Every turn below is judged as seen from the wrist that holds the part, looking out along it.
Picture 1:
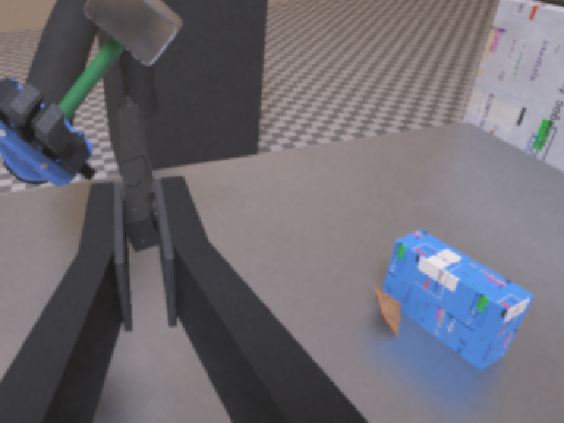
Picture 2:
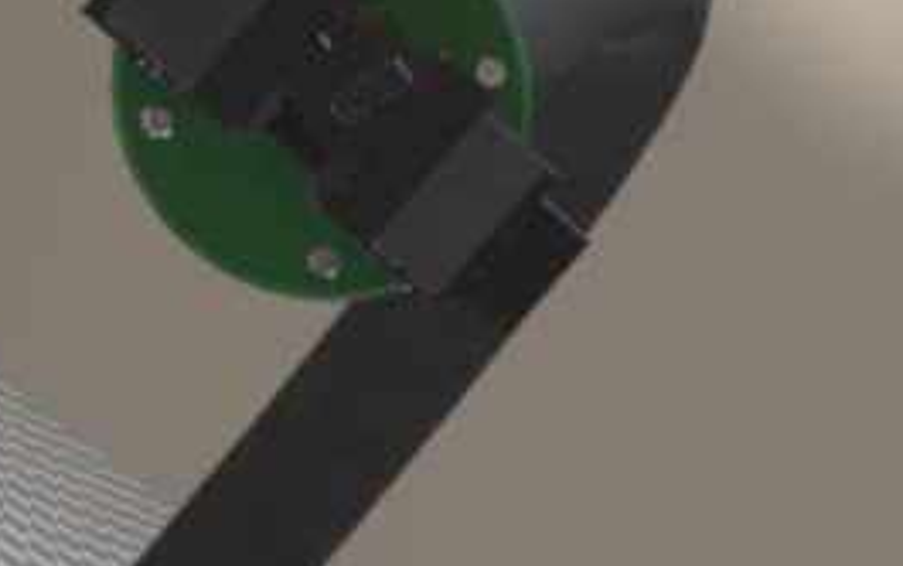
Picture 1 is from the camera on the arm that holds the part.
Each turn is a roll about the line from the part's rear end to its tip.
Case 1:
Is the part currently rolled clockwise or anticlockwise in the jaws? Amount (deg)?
16 deg anticlockwise

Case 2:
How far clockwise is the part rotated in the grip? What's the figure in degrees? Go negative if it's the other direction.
-16

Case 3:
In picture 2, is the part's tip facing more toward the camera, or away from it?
toward

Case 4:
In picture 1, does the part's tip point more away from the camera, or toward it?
away
